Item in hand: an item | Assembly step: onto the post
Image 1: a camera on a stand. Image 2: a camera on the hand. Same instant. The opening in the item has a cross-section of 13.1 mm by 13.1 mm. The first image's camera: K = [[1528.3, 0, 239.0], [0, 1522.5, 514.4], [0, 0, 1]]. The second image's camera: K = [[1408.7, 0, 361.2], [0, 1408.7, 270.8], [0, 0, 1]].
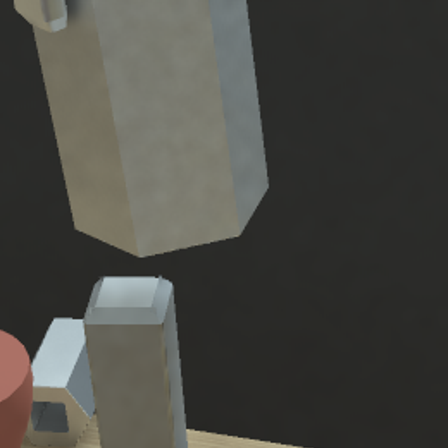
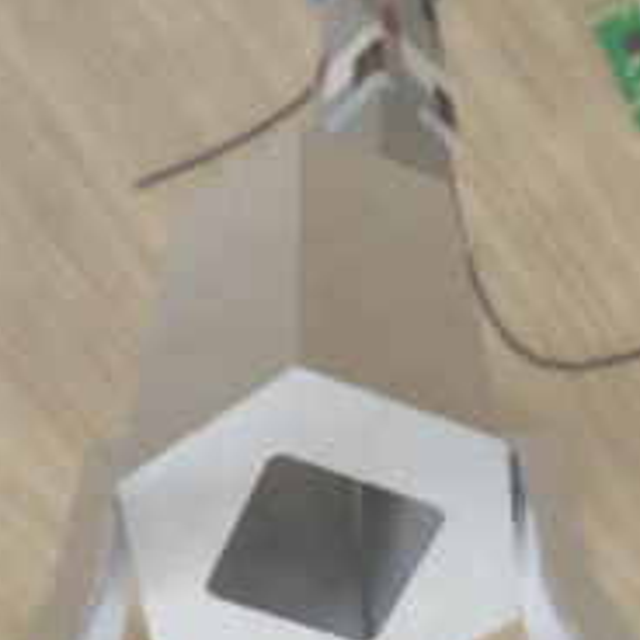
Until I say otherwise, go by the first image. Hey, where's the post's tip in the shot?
(127, 292)
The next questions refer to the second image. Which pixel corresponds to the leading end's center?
(319, 268)
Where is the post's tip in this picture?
(387, 258)
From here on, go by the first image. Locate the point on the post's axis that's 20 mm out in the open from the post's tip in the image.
(113, 177)
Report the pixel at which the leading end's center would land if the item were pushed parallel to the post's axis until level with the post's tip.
(180, 289)
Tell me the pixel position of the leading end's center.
(172, 209)
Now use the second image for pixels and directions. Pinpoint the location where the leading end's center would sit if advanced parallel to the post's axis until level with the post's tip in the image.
(323, 214)
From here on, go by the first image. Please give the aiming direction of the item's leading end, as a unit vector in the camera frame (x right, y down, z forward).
[0.12, 0.78, 0.62]
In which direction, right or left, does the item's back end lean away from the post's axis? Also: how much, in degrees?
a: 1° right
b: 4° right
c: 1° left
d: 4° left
d
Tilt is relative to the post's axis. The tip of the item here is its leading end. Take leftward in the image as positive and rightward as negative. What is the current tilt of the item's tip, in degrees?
-4°
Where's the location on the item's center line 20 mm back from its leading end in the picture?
(152, 84)
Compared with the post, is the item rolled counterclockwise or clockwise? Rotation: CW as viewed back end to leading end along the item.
Counterclockwise
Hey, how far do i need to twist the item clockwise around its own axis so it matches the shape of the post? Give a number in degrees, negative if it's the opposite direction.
19
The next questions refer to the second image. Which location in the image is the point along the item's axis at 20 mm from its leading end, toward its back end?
(321, 378)
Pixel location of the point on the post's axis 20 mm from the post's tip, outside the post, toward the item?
(390, 342)
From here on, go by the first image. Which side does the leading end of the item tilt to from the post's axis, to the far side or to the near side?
Near side
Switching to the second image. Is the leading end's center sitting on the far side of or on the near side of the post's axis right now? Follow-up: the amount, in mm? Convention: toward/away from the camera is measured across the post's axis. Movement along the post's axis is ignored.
4.8 mm to the near side
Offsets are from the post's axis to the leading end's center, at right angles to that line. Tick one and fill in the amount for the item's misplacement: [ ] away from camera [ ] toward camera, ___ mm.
Toward camera, 4.8 mm
